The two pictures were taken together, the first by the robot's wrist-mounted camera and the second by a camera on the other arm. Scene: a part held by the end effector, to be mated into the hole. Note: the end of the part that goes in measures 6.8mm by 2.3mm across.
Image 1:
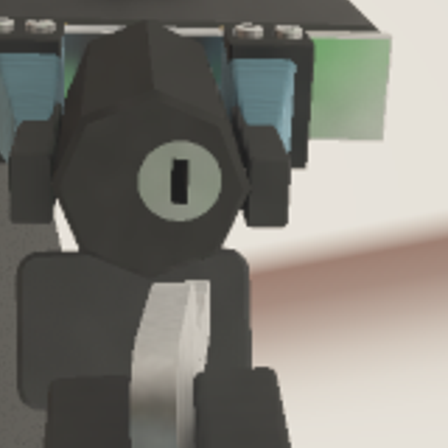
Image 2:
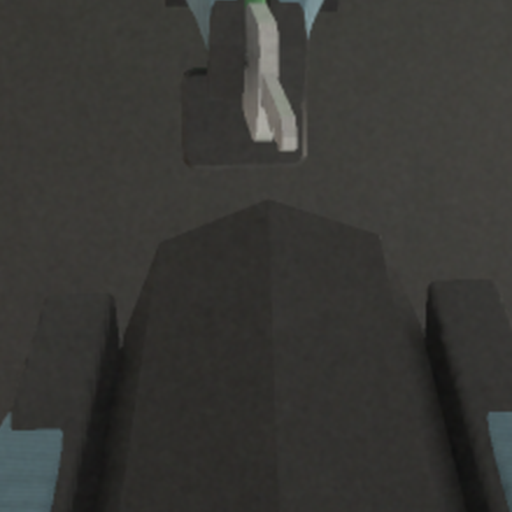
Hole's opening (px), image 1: (179, 181)
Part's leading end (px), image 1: (199, 293)
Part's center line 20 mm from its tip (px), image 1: (186, 365)
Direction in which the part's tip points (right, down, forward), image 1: [0.08, -0.28, 0.96]
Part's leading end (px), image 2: (289, 143)
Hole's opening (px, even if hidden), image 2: (313, 330)
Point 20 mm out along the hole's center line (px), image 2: (304, 233)
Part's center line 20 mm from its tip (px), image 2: (271, 100)
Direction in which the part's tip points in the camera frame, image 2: [0.16, 0.37, -0.92]
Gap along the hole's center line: 56.8 mm
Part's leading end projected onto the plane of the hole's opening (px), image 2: (308, 372)
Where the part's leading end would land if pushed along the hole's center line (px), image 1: (176, 146)

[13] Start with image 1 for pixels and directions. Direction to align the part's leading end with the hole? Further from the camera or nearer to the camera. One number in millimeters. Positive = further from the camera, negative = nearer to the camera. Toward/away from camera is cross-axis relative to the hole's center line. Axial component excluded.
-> 5.5

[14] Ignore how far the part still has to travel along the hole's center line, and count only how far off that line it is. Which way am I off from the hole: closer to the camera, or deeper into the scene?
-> Closer to the camera.

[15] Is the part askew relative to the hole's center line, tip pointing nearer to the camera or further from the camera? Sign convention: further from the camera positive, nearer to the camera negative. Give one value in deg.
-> 4

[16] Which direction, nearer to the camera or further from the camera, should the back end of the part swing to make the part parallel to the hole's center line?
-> Further

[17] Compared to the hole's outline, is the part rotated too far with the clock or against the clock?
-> against

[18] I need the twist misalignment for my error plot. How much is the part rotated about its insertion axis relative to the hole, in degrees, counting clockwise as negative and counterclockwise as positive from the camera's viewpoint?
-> 4°

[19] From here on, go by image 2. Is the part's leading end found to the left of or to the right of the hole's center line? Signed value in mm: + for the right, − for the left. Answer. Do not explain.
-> -0.9
